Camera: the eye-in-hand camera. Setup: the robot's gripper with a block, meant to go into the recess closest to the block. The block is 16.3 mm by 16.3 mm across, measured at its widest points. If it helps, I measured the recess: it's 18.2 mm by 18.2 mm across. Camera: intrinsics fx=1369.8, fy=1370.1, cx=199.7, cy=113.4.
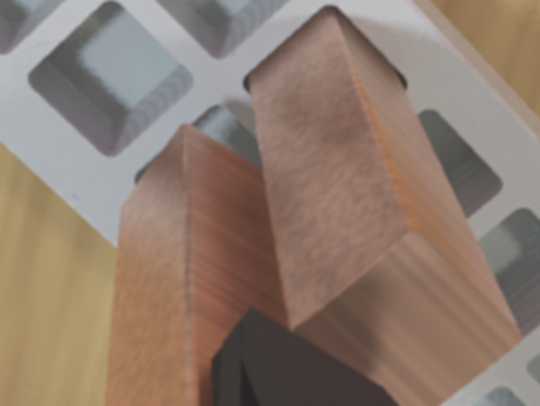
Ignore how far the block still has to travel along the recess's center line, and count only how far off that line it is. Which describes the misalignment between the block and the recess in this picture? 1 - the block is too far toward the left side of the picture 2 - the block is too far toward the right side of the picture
1

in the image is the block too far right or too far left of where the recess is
too far left

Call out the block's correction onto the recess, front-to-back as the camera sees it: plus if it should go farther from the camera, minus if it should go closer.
+4 mm

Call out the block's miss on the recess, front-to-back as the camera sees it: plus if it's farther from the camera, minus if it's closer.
-4 mm

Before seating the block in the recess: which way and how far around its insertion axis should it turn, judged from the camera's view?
clockwise 12°

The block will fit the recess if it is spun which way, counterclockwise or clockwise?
clockwise
